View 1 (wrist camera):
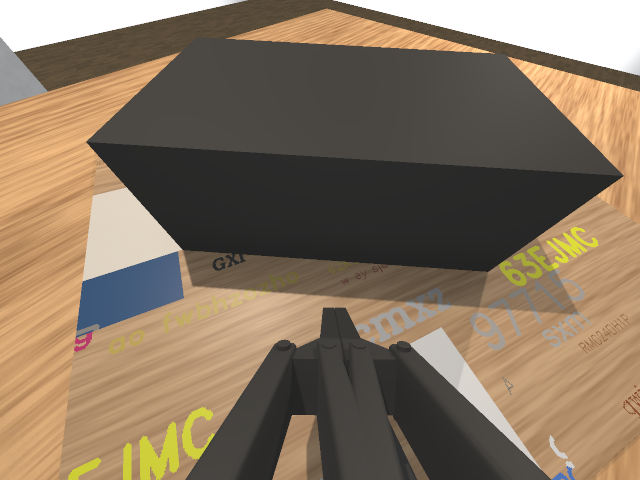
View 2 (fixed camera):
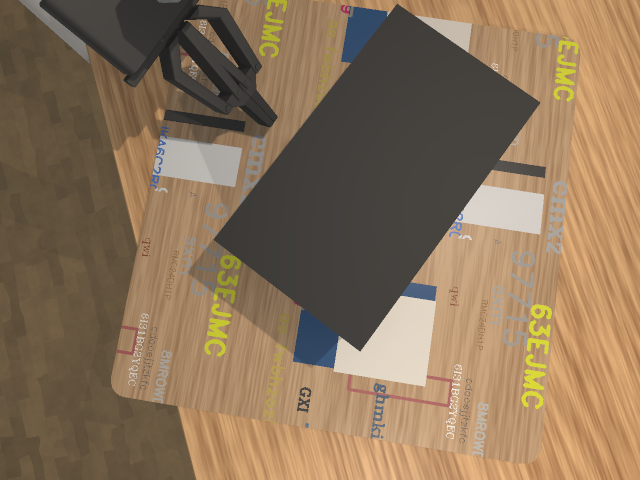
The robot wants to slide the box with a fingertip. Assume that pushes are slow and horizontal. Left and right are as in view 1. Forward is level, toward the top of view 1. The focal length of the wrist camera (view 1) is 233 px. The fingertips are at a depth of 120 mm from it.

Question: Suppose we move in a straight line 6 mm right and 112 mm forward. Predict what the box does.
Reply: It slides along with almost no turn.
